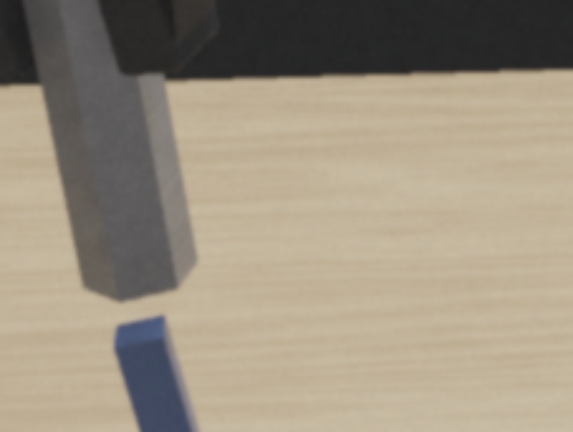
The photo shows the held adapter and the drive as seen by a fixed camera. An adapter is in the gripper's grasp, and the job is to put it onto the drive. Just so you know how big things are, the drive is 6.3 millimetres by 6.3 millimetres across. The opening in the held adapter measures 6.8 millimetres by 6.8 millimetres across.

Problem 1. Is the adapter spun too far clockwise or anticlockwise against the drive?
clockwise
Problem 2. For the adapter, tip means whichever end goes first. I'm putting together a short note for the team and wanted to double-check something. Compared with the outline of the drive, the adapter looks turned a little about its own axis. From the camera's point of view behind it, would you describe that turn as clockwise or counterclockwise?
Clockwise
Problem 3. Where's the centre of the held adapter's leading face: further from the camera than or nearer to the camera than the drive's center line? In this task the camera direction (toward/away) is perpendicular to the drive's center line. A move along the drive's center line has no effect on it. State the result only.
Nearer
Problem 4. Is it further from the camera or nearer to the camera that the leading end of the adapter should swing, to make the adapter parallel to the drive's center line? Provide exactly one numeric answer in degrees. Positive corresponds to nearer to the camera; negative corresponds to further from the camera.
1
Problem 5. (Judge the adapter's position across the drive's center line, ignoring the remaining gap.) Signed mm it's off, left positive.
-2.1 mm
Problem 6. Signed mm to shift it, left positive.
2.1 mm
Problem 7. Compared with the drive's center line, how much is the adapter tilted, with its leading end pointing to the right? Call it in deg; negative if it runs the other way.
-5
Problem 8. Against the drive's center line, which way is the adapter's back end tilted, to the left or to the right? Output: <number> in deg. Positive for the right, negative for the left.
5
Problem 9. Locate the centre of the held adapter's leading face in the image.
(141, 277)
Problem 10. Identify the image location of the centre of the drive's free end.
(139, 331)
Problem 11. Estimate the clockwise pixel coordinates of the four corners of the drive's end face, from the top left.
(116, 324), (165, 313), (163, 337), (112, 348)
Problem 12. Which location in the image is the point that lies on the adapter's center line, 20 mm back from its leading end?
(110, 120)
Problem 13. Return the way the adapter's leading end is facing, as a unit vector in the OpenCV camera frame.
[0.17, 0.93, 0.33]
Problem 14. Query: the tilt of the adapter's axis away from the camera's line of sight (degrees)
65
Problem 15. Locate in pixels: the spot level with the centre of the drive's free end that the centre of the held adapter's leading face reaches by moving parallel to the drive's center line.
(162, 347)
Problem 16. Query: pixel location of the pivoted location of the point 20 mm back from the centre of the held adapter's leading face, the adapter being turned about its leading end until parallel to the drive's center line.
(94, 123)
